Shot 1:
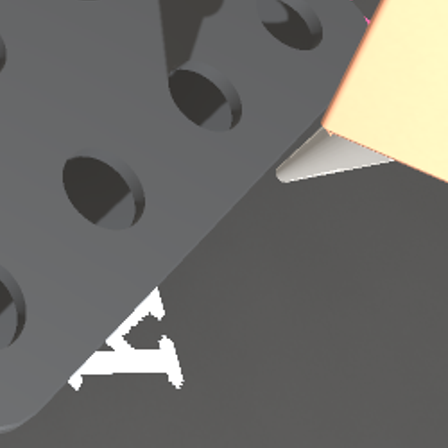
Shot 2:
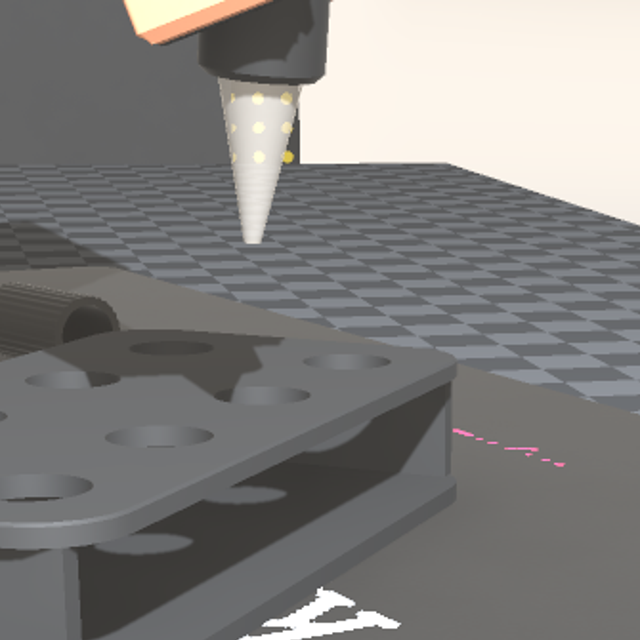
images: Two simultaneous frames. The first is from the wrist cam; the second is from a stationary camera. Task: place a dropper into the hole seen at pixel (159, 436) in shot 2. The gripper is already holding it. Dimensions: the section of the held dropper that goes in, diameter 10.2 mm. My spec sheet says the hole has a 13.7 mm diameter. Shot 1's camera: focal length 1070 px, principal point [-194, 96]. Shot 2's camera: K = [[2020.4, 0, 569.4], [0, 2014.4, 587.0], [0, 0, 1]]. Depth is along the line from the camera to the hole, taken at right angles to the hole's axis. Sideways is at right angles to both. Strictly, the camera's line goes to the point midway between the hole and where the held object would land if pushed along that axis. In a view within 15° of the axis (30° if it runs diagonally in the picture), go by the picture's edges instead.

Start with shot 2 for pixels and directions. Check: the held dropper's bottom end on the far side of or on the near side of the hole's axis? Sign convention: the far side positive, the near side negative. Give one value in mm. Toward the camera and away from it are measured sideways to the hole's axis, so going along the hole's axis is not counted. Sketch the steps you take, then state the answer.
Shot 2: leading end at [252, 242], hole at [159, 436]
Shot 1: leading end at [282, 174], hole at [104, 188]
Let g be the gap along the axis, d the offset away from shot 2's camera, and s the offset to the right in shot 2
s ≈ 12.1 mm
In shot 2 it looks 23.5 mm out along the axis: 0.98 g + 0.21 d = 23.5
In shot 1 it looks 17.7 mm out along the axis: 0.67 g + 0.65 d + 0.35 s = 17.7
Solving: g = 25.1 mm, d = -5.1 mm
Answer: -5.1
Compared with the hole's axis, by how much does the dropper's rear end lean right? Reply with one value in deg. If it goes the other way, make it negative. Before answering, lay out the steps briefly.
Leading end at [252, 242]
20 mm back along its center line: [261, 76]
If it were straight, that would be at [248, 74]
The difference has a component of 12.2 px right
At about 8.48 px/mm, that's 12.2 / 8.48 = 1.4 mm
Its rear end leans asin(1.4 / 20) = 4° that way, so its leading end points left
Answer: 4
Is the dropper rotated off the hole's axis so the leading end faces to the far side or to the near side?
far side
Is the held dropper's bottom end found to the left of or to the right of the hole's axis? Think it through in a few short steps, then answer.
Leading end at [252, 242], hole at [159, 436]
Gap along the axis ≈ 25.3 mm
Pushed straight in, it lands at [256, 443]
Its miss has a component of 97.0 px right
Scale that way ≈ 8.02 px/mm
Offset = 97.0 / 8.02 = 12.1 mm
Answer: right
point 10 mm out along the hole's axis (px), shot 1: [140, 156]
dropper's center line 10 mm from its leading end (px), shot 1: [341, 145]
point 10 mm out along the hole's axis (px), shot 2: [156, 358]
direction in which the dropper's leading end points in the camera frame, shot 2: [-0.11, 0.93, 0.35]
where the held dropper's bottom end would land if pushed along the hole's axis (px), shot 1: [171, 252]
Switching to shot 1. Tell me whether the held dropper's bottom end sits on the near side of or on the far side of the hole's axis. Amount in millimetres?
1.8 mm to the far side
